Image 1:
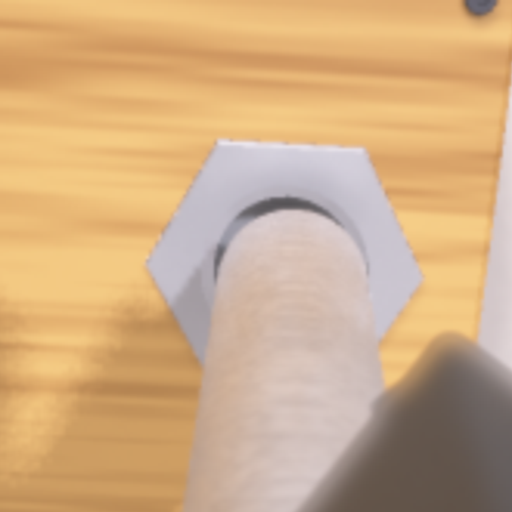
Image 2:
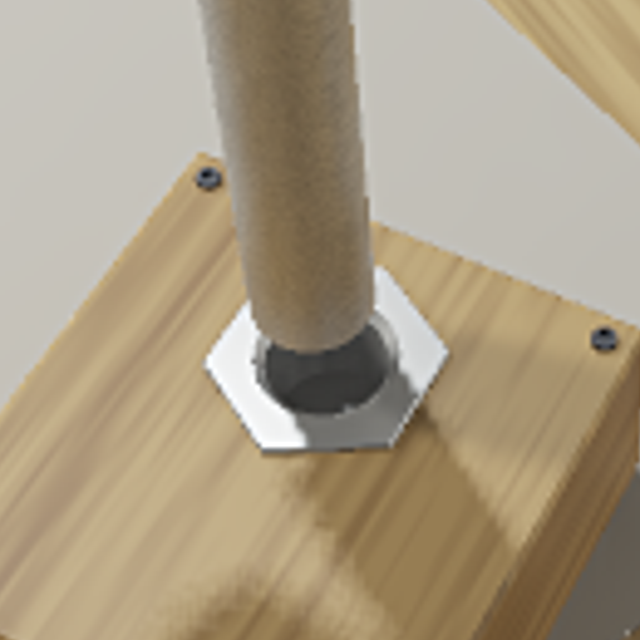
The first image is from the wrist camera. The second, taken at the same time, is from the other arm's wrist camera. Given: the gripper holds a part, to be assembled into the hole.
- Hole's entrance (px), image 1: (284, 273)
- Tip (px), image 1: (292, 286)
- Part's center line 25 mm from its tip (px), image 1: (292, 349)
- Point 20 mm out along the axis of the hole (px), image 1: (284, 317)
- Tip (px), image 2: (312, 298)
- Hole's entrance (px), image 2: (326, 356)
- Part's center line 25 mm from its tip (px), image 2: (299, 197)
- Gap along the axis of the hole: 0.013 m
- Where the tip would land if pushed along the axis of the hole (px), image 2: (318, 346)
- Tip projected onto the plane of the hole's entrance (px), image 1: (292, 259)
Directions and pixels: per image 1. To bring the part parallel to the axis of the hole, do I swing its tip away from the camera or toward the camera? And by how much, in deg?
0°
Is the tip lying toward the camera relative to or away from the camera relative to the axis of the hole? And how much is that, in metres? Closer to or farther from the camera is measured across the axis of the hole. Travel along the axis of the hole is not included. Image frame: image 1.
0.002 m toward
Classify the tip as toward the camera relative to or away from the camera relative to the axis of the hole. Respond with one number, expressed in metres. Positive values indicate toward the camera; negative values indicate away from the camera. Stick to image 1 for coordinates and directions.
+0.002
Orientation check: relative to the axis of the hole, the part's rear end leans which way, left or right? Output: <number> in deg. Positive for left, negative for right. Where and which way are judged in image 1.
0
